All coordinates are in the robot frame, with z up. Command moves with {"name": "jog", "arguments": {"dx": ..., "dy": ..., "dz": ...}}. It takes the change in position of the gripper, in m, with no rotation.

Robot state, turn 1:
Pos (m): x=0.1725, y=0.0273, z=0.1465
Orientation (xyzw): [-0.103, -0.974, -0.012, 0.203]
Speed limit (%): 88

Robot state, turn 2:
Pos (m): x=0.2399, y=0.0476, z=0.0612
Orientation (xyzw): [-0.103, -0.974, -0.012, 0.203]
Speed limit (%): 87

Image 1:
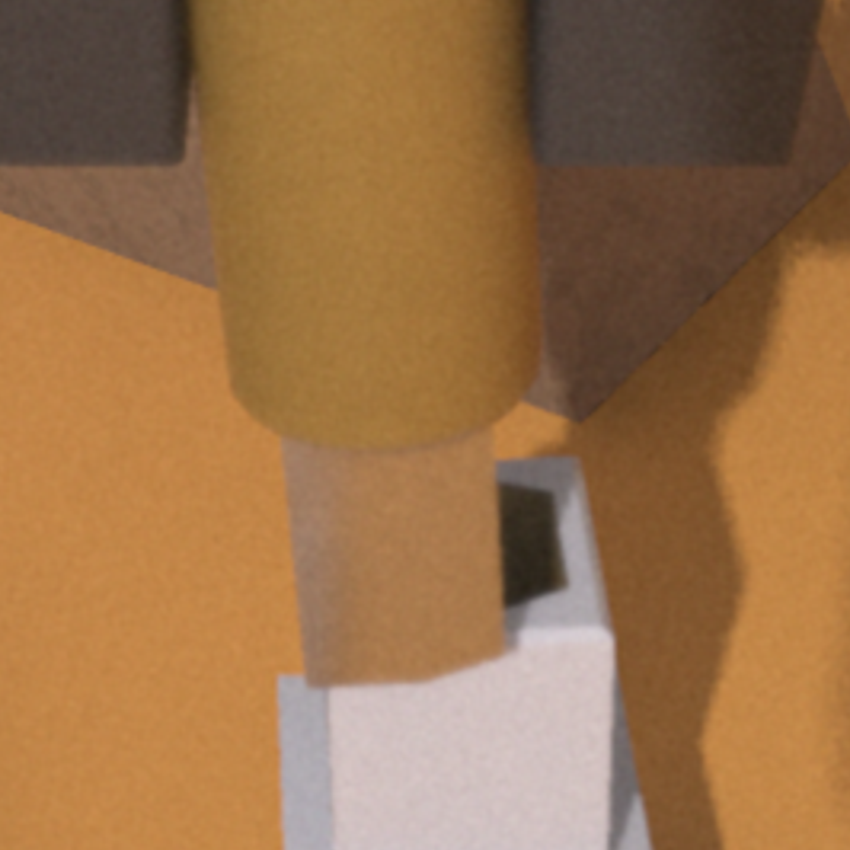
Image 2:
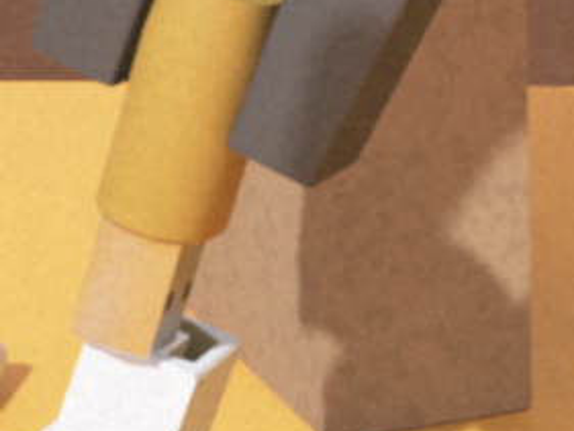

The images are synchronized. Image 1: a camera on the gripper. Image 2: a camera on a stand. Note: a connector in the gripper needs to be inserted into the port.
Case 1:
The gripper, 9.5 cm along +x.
{"name": "jog", "arguments": {"dx": 0.0950, "dy": 0.0000, "dz": 0.0000}}

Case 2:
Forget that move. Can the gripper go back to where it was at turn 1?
{"name": "jog", "arguments": {"dx": -0.0674, "dy": -0.0203, "dz": 0.0853}}
